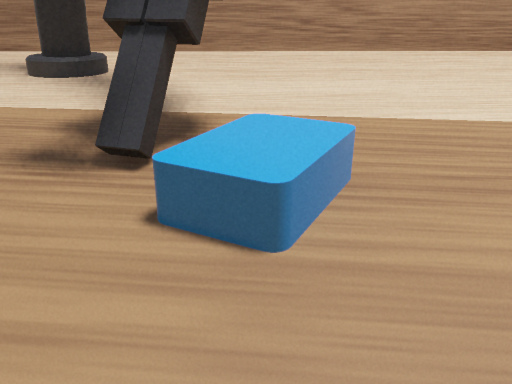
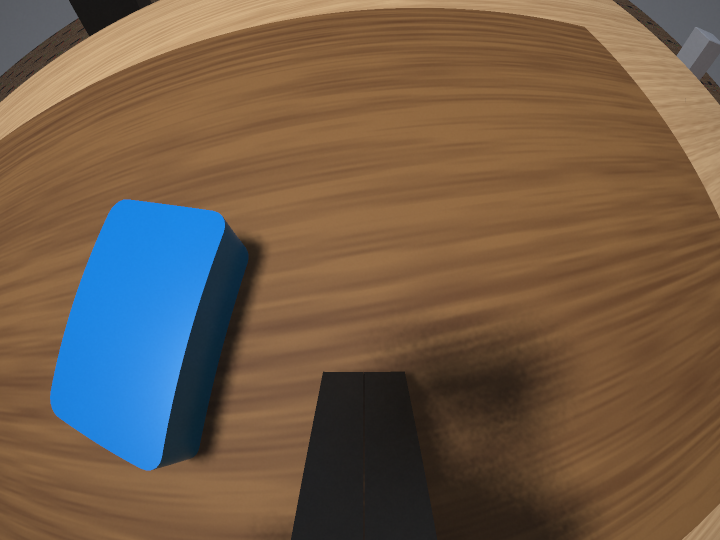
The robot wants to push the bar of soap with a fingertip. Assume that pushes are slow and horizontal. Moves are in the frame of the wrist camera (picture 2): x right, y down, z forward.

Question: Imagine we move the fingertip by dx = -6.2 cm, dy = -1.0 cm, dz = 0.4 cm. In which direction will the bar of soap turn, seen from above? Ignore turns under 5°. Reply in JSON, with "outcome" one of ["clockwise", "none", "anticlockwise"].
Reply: {"outcome": "none"}

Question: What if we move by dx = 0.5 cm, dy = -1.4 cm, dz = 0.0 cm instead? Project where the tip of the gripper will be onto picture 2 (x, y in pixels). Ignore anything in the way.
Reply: (380, 345)
